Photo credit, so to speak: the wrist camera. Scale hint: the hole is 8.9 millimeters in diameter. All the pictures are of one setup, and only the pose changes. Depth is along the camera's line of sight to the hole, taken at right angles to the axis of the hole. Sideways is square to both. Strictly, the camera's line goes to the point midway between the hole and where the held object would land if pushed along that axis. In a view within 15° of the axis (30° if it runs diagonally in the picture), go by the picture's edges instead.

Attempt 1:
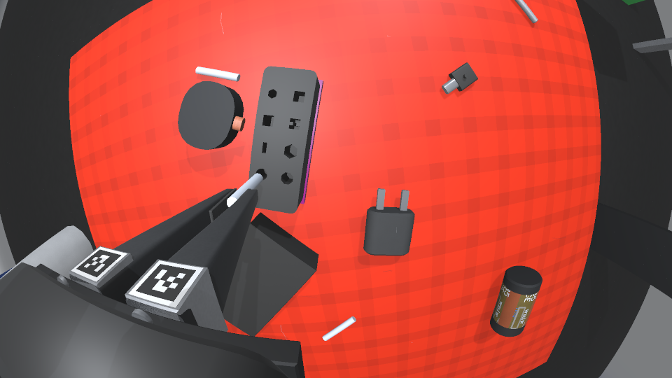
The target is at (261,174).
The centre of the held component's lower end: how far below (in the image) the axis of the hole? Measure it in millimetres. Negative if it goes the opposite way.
+1.2

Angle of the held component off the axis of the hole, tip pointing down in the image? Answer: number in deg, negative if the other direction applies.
-6
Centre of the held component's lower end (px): (258,178)

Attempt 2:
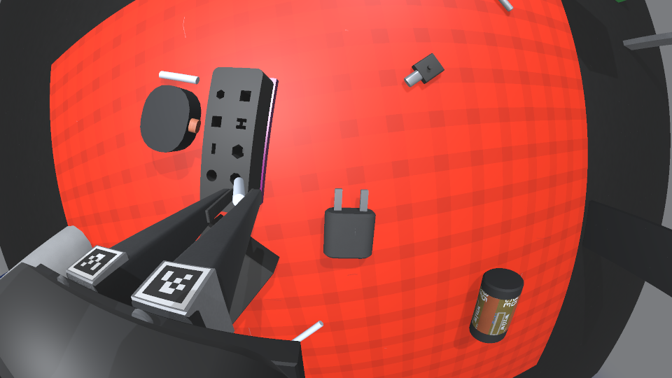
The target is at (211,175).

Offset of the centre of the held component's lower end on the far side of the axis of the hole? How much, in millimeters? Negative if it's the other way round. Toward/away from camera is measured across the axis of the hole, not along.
-19.5

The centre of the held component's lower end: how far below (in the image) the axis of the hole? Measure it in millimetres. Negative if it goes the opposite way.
+12.4

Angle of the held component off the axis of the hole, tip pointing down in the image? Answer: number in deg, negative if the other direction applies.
-9
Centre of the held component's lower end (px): (238,182)

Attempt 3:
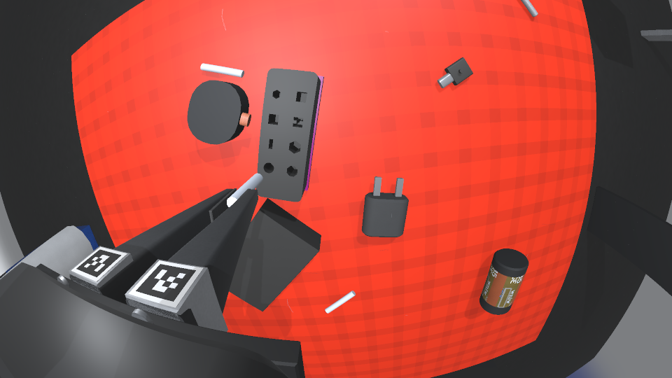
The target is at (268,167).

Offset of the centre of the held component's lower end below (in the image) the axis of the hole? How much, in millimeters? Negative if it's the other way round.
0.0

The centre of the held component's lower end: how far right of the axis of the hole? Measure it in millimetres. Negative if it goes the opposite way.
0.0

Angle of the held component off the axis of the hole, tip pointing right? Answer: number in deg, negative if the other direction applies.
0
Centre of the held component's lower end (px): (258,178)

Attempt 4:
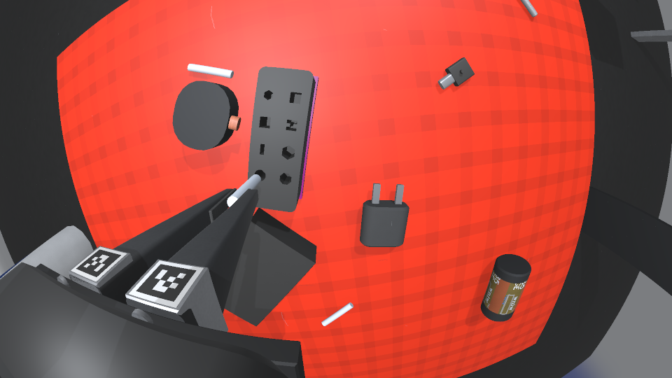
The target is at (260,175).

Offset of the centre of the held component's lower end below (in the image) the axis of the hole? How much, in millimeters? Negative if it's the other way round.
-0.1

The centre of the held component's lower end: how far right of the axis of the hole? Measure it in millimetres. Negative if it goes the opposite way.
0.0

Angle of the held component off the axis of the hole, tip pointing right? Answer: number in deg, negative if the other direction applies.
0
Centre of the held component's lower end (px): (256,179)

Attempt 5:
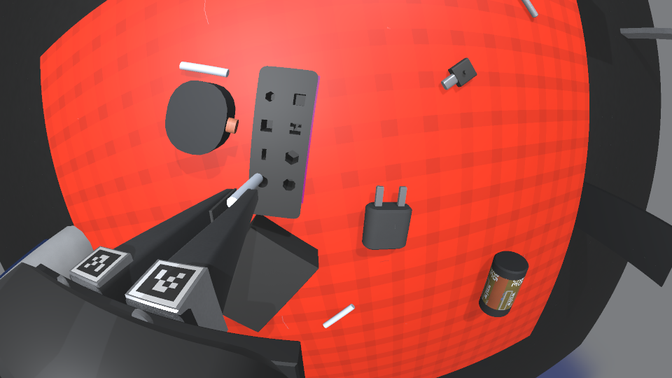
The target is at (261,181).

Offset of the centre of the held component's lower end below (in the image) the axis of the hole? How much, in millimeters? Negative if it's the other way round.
-2.8

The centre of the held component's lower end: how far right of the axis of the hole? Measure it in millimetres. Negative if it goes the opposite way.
-2.4

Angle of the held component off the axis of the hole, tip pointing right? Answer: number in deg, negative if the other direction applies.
+5
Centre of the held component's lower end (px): (258,178)
